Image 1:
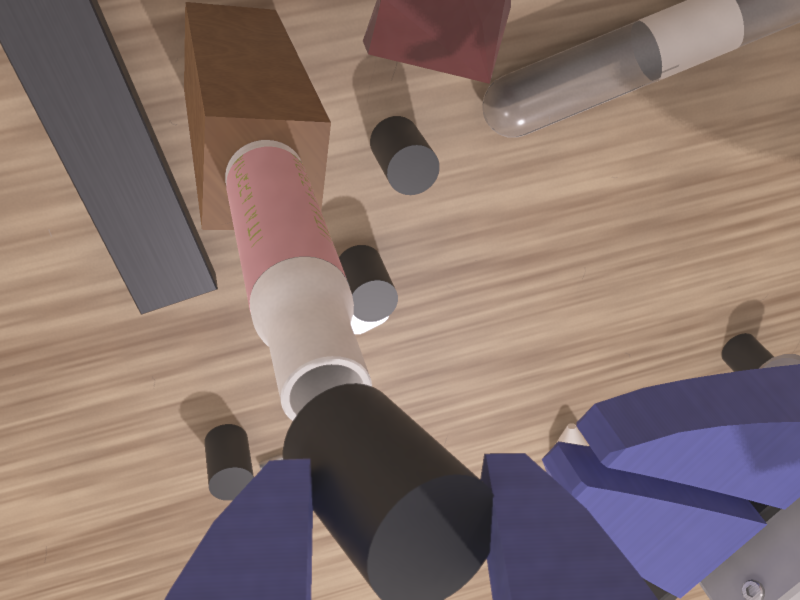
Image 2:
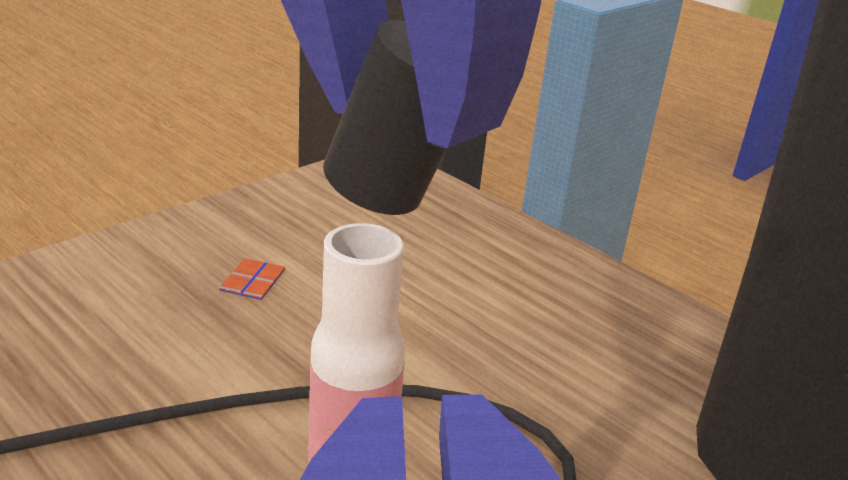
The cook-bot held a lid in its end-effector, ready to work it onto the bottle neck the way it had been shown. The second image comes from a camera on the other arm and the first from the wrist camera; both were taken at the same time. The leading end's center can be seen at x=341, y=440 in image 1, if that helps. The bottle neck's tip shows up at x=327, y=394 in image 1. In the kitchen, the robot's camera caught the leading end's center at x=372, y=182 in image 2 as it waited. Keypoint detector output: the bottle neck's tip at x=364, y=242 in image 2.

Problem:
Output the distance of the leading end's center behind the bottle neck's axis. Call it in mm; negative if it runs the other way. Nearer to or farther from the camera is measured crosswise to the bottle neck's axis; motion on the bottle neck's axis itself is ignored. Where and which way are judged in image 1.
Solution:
-1.1

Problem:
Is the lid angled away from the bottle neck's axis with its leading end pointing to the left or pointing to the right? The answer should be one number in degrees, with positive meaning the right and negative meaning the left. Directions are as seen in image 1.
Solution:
-16

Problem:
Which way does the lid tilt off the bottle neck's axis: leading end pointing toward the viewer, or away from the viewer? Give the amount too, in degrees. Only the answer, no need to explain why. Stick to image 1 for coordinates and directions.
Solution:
9° away

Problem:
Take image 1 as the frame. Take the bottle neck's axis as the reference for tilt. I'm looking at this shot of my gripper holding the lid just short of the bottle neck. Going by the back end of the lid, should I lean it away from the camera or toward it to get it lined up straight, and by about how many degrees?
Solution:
Away from the camera, 9°
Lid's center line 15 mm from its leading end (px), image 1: x=389, y=492
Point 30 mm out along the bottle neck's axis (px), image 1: x=368, y=540
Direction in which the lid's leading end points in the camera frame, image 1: [-0.48, -0.32, 0.81]
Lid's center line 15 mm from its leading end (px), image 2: x=403, y=112
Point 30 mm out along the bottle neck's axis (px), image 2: x=372, y=86
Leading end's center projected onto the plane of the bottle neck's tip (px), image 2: x=368, y=240
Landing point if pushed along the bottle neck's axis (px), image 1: x=326, y=389

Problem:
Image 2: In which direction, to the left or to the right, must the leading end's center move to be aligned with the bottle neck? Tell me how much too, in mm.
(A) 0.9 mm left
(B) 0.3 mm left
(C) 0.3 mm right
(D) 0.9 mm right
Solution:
A

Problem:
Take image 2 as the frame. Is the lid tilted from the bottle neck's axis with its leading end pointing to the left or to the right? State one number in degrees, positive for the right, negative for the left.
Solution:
-17

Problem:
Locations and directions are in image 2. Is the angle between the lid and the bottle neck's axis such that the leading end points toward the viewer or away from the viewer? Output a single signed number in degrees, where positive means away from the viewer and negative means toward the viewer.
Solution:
+6

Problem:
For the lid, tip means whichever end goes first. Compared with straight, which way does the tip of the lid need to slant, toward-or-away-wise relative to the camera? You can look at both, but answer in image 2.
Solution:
Toward the camera

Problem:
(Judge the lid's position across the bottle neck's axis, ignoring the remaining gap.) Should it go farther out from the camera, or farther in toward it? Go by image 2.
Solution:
Farther in toward the camera, 0.7 mm.

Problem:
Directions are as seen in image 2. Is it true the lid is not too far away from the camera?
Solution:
No
